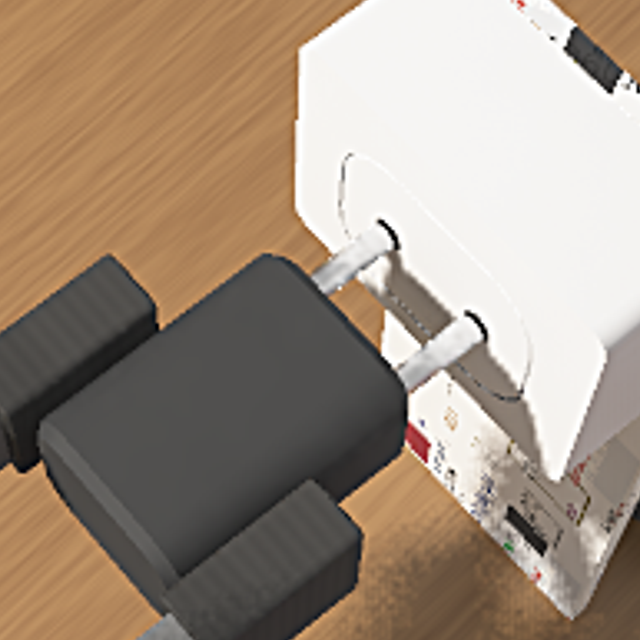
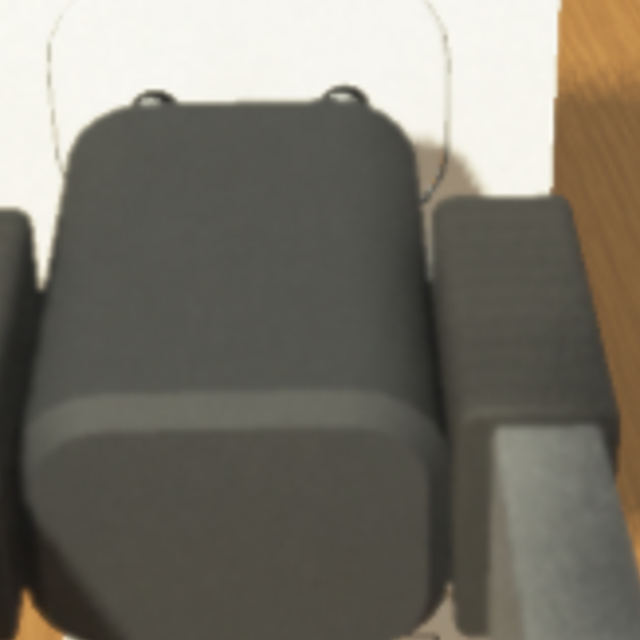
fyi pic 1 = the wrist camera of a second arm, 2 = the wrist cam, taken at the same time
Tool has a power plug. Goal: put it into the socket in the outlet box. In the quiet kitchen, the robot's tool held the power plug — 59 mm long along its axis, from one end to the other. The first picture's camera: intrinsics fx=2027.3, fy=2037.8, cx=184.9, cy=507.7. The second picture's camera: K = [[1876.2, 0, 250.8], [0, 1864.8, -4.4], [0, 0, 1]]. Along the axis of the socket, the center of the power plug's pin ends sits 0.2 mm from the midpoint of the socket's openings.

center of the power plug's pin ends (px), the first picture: (429, 279)
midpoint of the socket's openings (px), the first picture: (432, 279)
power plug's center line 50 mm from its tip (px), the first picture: (158, 489)
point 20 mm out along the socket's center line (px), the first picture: (325, 361)
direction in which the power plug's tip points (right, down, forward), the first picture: [0.78, -0.60, 0.20]
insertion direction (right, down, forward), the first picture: [0.78, -0.60, 0.20]
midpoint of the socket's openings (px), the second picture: (249, 109)
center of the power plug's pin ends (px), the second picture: (247, 111)
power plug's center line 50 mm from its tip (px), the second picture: (235, 455)
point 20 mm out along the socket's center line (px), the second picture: (246, 225)
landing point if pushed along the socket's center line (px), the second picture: (247, 110)
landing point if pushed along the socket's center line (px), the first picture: (430, 278)
